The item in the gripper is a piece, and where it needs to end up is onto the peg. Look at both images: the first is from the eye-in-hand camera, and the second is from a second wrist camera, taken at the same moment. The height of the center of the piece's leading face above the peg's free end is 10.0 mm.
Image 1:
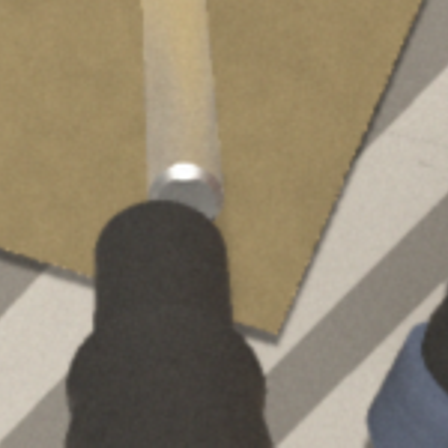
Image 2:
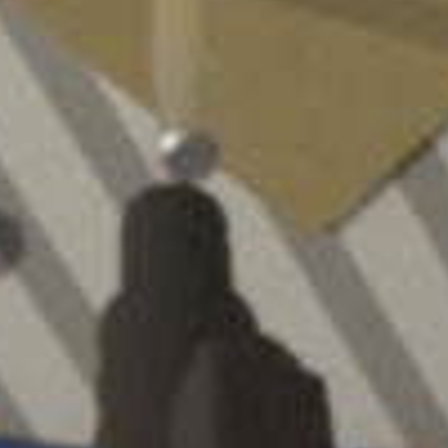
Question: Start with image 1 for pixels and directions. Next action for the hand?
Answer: Shift the piece 3 mm right and 1 mm away from the camera. Then push it straight on.
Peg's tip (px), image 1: (186, 203)
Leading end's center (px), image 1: (160, 255)
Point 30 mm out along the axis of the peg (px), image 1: (198, 406)
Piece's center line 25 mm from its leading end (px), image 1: (167, 438)
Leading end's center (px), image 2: (174, 227)
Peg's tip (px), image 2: (188, 161)
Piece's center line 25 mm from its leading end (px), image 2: (179, 378)
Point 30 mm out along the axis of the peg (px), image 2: (197, 327)
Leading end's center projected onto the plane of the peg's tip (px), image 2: (173, 176)
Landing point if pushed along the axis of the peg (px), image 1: (158, 194)
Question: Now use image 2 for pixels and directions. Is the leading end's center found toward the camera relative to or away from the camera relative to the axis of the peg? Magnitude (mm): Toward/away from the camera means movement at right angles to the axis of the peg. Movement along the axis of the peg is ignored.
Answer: Away, 2 mm
